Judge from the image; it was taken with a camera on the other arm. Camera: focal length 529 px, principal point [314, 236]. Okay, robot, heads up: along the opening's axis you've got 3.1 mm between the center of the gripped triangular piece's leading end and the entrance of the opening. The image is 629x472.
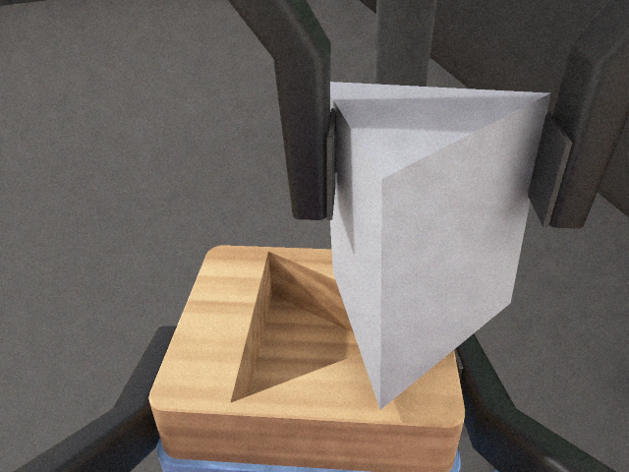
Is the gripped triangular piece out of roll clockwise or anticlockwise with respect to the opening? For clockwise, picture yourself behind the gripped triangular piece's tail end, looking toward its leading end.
anticlockwise

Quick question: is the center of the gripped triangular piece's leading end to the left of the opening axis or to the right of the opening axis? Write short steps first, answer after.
Leading end at [406, 321], opening at [313, 317]
Gap along the axis ≈ 3.1 mm
Pushed straight in, it lands at [405, 331]
Its miss has a component of 92.6 px to the right
Scale that way ≈ 4.34 px/mm
Offset = 92.6 / 4.34 = 21.3 mm
Answer: right

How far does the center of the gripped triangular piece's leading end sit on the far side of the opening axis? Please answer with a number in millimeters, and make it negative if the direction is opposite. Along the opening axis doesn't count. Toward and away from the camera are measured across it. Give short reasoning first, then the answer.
Leading end at [406, 321], opening at [313, 317]
Gap along the axis ≈ 3.1 mm
Pushed straight in, it lands at [405, 331]
Its miss has a component of 8.3 px nearer to the camera
Scale that way ≈ 3.06 px/mm
Offset = 8.3 / 3.06 = 2.7 mm
Answer: -2.7

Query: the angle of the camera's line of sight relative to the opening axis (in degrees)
46°

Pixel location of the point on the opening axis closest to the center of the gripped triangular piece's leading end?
[313, 307]

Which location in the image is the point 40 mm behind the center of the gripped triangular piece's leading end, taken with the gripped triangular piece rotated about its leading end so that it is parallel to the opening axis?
[426, 160]
